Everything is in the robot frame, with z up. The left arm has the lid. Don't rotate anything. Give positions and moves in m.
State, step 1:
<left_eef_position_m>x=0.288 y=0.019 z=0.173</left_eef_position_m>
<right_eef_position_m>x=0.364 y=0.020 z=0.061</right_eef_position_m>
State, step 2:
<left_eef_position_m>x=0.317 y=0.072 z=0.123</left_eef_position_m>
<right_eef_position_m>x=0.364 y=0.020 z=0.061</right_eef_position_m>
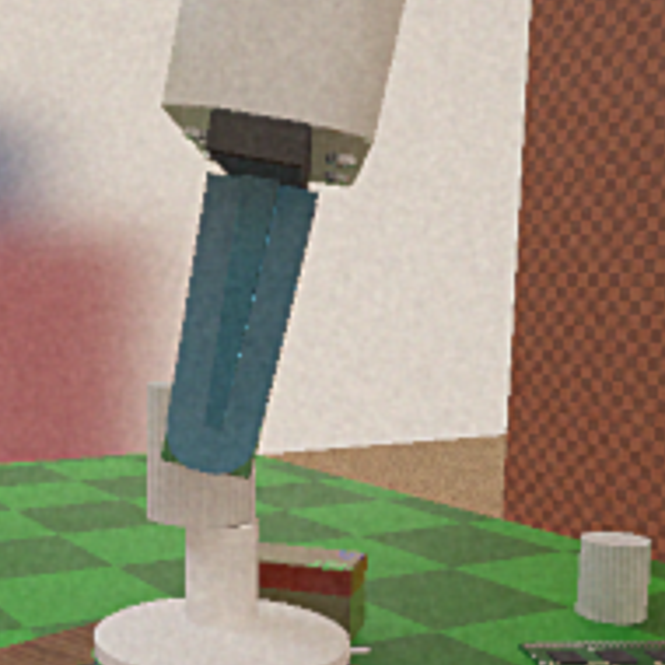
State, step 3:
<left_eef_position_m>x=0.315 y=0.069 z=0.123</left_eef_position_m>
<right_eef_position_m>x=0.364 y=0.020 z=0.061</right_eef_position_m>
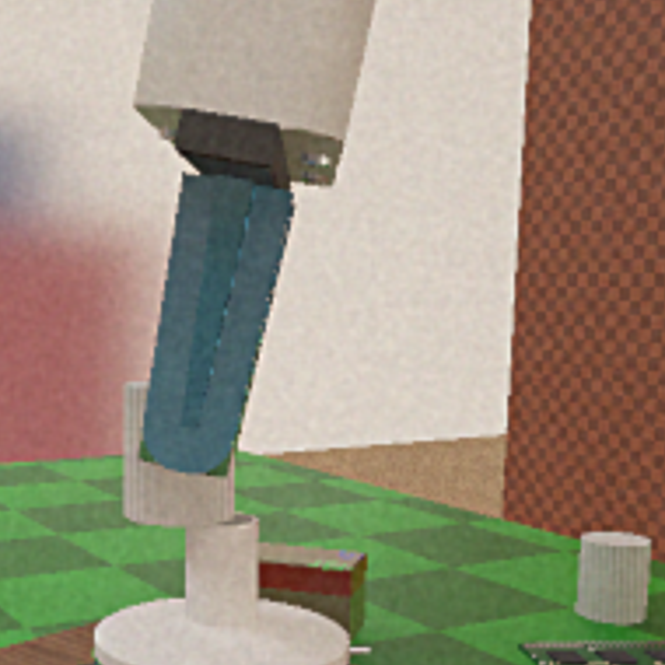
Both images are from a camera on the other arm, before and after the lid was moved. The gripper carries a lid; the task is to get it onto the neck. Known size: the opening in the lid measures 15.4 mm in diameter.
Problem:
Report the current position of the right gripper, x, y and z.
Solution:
x=0.364 y=0.020 z=0.061

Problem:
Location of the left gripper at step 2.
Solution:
x=0.317 y=0.072 z=0.123

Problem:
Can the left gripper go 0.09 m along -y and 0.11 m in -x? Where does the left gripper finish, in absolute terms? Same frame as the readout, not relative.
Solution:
x=0.205 y=-0.021 z=0.123
